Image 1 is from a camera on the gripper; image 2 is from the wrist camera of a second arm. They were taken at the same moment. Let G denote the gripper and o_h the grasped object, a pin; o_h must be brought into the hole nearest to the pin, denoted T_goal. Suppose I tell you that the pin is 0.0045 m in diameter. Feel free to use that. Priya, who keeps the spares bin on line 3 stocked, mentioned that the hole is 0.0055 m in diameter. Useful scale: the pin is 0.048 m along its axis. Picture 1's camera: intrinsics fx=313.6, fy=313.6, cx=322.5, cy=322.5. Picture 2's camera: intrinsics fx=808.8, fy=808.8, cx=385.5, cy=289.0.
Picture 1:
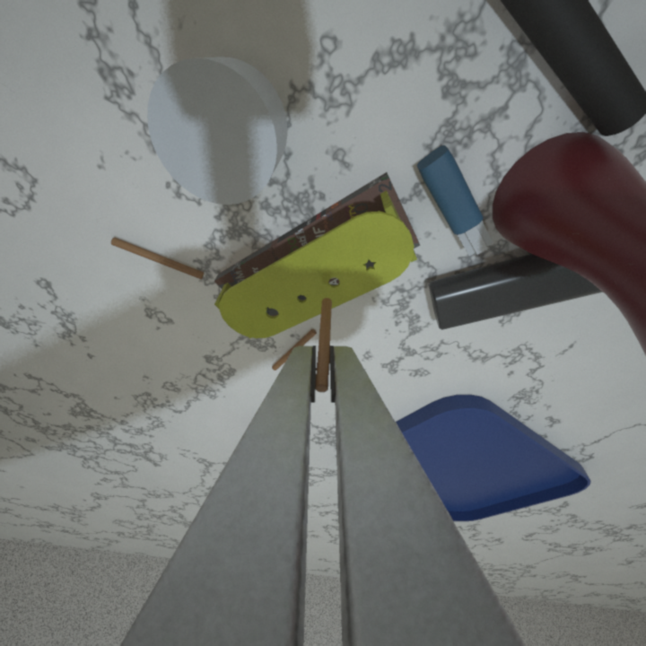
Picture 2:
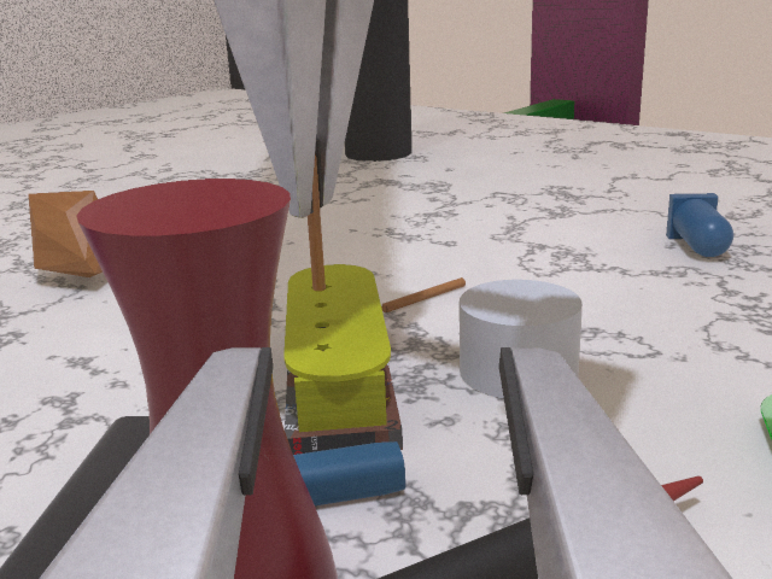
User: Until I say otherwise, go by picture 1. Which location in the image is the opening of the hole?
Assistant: (334, 282)

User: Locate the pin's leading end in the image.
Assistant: (326, 301)

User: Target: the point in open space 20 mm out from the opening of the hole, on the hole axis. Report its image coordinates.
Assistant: (333, 309)

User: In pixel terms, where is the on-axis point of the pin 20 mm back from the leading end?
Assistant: (325, 331)

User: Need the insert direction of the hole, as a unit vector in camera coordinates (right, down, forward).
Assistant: [0.05, -0.65, 0.76]

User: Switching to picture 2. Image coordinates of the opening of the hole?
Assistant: (321, 324)

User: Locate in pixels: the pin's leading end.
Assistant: (319, 289)

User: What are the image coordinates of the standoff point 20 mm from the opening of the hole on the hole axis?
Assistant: (317, 272)

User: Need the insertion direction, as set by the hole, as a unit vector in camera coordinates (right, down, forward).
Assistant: [0.04, 0.93, 0.37]

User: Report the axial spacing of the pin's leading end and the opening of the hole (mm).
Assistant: 12.2

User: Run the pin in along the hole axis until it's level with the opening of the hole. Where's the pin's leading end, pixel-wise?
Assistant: (321, 321)

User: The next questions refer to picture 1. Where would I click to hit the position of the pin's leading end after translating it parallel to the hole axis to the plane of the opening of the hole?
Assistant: (327, 286)

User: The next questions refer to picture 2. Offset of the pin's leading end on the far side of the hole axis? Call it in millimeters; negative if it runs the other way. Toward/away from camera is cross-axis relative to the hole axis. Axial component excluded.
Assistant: 3.5

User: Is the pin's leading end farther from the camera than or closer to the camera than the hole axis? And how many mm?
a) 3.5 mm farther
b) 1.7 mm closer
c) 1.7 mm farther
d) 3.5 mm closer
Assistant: a

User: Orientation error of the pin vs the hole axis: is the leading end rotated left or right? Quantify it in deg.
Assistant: 0°

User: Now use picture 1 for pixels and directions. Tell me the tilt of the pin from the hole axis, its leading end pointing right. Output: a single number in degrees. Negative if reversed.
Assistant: 0
